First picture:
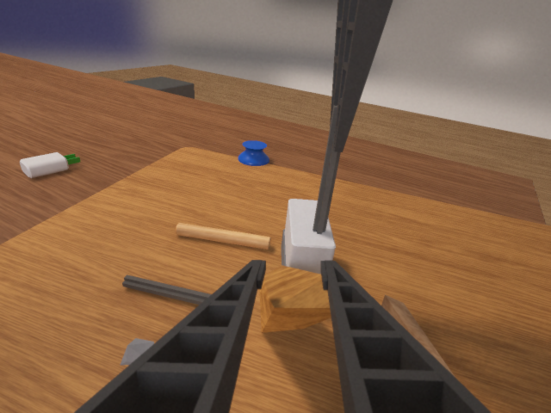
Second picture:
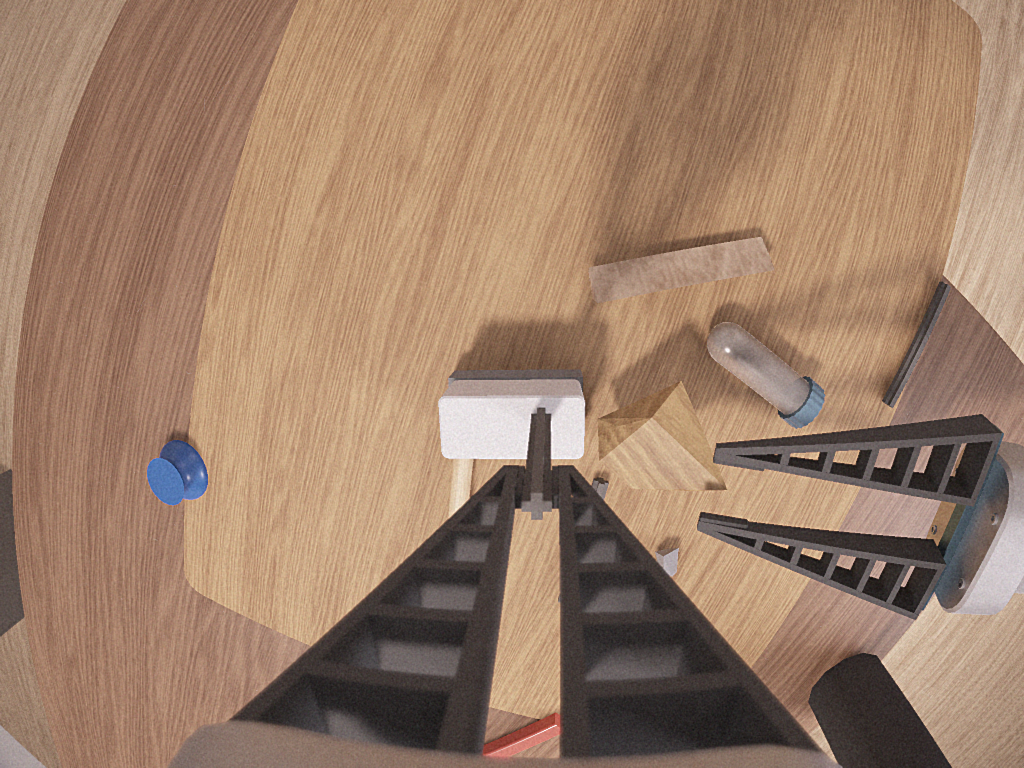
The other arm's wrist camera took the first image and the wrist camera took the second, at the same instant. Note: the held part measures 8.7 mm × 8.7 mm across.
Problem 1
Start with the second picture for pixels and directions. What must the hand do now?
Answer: It's lined up and straight, so guide it straight in.
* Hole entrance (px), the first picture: x=318, y=230
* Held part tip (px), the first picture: x=319, y=229
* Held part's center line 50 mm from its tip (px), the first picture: x=330, y=164
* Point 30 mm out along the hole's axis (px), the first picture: x=325, y=193
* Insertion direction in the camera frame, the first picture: [-0.09, 0.86, 0.49]
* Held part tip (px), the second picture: x=541, y=417
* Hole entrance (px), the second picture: x=541, y=417
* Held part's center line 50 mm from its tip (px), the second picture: x=539, y=459
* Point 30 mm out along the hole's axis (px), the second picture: x=540, y=439
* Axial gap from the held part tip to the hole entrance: 1.0 mm
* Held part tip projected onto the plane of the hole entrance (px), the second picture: x=541, y=417
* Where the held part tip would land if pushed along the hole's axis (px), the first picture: x=318, y=230
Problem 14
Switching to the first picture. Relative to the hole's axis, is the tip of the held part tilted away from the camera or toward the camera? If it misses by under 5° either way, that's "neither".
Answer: neither
